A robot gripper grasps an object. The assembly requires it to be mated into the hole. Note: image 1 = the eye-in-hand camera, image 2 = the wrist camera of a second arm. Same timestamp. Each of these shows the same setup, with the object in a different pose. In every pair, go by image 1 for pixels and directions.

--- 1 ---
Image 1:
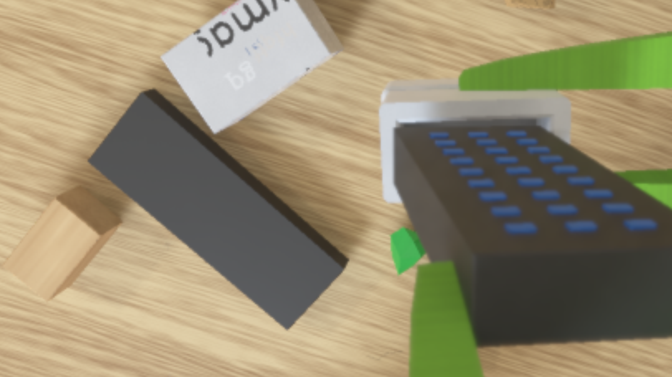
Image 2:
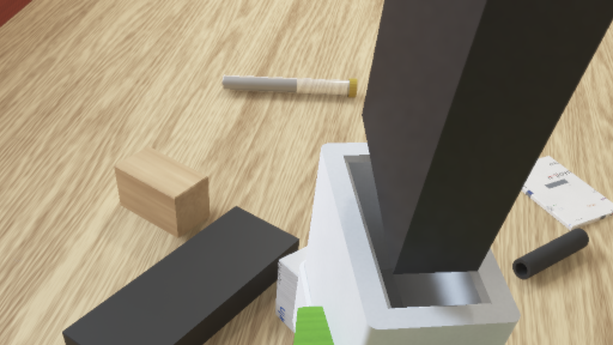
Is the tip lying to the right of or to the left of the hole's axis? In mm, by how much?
left, 3 mm
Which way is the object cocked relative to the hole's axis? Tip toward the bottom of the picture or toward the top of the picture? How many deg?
up, 2°
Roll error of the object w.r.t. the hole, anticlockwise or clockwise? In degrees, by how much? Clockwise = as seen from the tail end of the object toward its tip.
clockwise, 2°
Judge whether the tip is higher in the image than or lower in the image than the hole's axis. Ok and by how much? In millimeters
0 mm
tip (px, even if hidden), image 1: (466, 154)

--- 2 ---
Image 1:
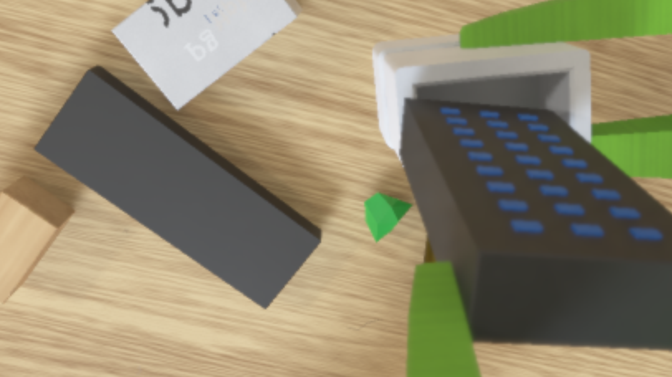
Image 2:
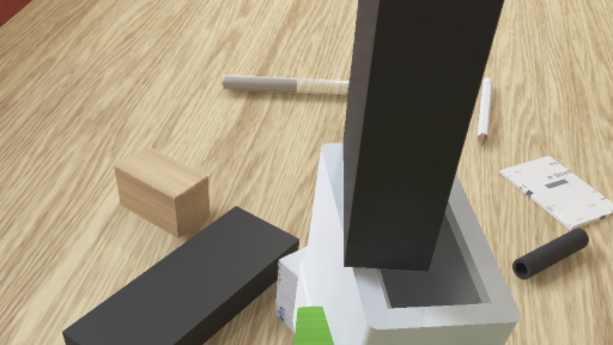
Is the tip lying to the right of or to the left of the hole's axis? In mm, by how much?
left, 6 mm
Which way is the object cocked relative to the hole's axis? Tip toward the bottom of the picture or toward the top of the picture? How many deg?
up, 3°
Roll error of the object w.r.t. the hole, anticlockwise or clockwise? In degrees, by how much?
clockwise, 10°
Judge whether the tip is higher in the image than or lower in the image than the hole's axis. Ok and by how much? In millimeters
lower, 6 mm
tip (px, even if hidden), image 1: (474, 131)

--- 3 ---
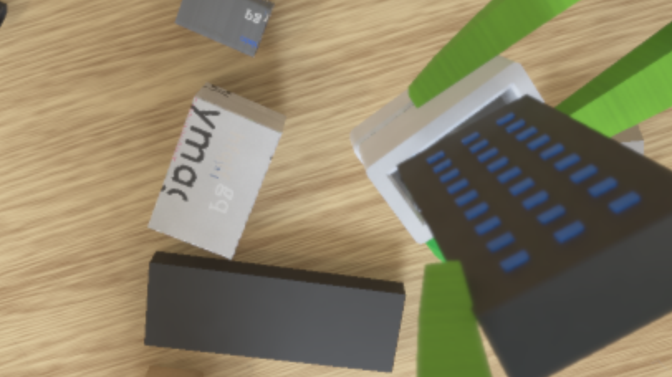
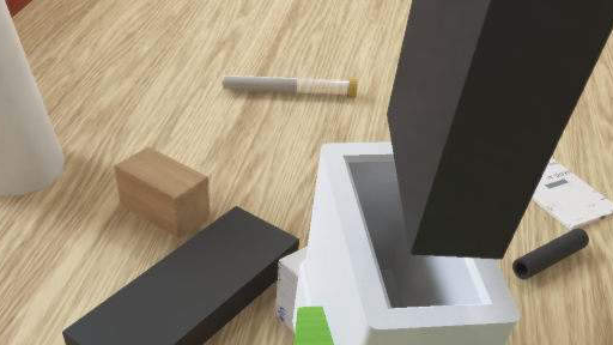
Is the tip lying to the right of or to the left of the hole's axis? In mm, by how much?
left, 1 mm
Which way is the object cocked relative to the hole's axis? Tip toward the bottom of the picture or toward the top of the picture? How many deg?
0°
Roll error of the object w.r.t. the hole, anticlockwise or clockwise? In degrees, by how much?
clockwise, 7°
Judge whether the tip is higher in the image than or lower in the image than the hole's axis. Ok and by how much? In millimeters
higher, 3 mm
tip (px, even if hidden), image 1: (472, 153)

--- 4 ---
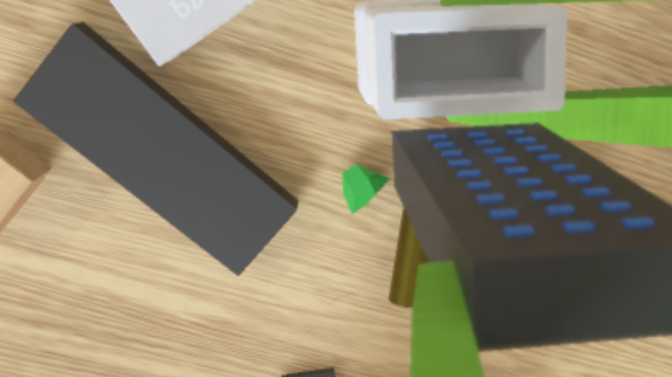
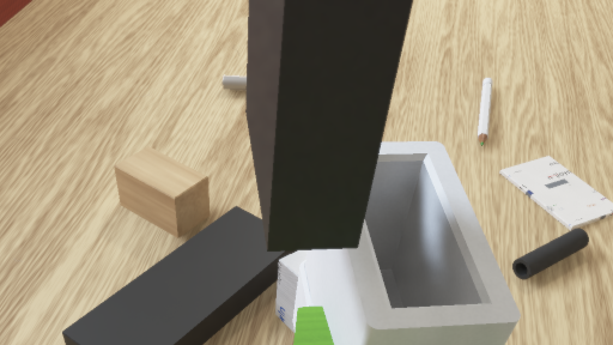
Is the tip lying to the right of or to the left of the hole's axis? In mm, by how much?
left, 3 mm
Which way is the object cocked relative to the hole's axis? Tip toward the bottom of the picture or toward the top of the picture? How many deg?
0°
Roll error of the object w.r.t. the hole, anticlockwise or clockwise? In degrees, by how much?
0°
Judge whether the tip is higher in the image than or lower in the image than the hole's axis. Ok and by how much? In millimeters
lower, 26 mm
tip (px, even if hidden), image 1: (465, 154)

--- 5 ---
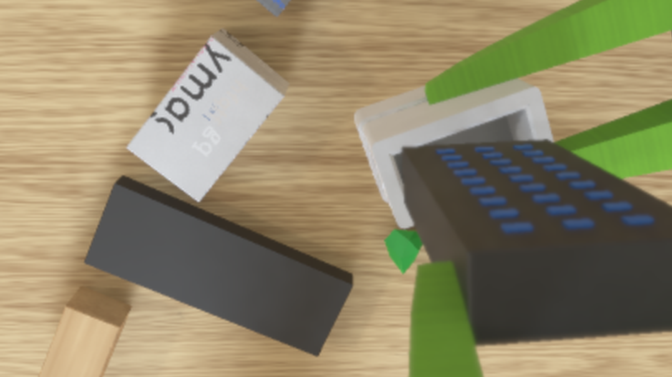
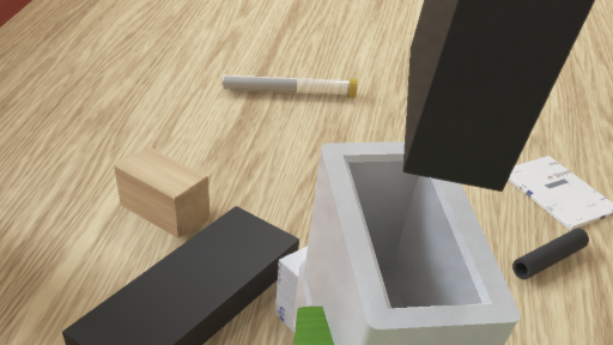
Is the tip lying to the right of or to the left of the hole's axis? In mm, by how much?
left, 3 mm
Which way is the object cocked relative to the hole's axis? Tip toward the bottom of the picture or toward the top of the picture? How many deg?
down, 3°
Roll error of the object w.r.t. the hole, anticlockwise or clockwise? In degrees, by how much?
clockwise, 16°
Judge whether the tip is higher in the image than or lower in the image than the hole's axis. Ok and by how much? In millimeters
higher, 2 mm
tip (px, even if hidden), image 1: (475, 170)
